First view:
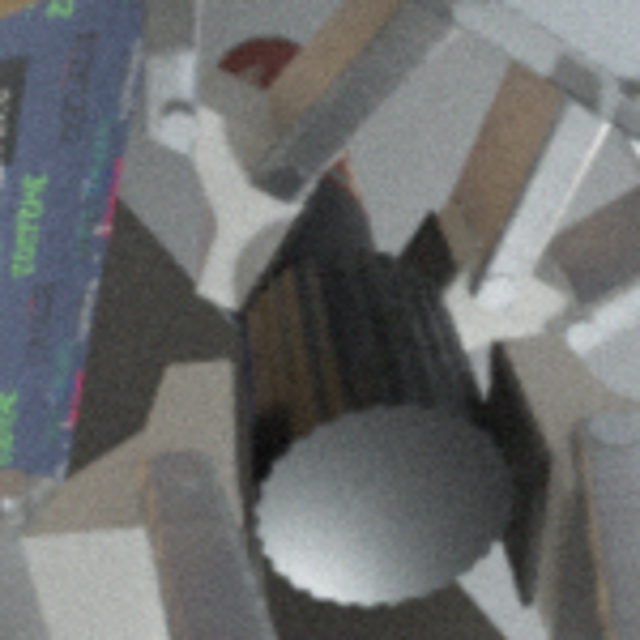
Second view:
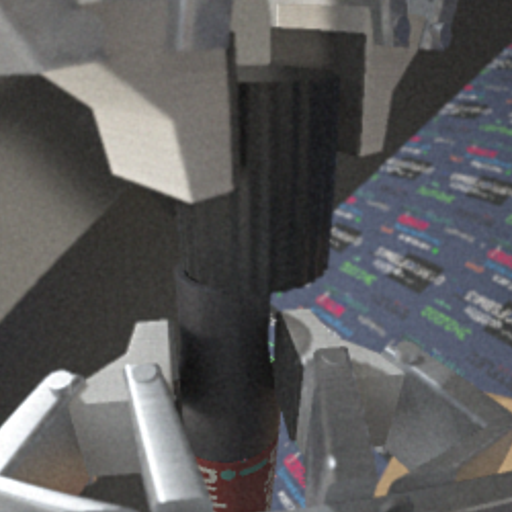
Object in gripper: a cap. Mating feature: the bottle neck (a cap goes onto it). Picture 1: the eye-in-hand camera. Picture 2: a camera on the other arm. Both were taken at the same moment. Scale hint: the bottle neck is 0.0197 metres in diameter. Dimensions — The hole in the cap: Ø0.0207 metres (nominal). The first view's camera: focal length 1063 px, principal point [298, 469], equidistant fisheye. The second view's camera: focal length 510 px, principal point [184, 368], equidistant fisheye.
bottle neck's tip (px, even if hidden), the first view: [315, 394]
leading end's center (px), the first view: [349, 342]
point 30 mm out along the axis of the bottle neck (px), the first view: [339, 545]
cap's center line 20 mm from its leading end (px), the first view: [371, 440]
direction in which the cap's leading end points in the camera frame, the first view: [-0.08, -0.62, 0.78]
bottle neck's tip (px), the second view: [223, 267]
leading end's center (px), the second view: [254, 256]
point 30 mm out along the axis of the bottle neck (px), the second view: [218, 120]
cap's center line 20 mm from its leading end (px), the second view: [254, 144]
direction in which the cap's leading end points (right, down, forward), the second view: [0.06, 0.77, 0.63]
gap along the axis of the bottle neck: 8 mm
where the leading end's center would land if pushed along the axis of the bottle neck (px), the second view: [254, 298]
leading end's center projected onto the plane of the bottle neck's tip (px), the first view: [341, 307]
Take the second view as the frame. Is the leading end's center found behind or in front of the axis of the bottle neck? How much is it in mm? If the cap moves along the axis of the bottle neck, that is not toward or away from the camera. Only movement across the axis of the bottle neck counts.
12 mm in front
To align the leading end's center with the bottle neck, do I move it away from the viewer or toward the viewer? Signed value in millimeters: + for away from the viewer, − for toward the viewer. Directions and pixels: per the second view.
12
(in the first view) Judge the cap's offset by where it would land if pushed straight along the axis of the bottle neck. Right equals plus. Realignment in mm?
-5 mm
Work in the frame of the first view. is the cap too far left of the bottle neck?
no
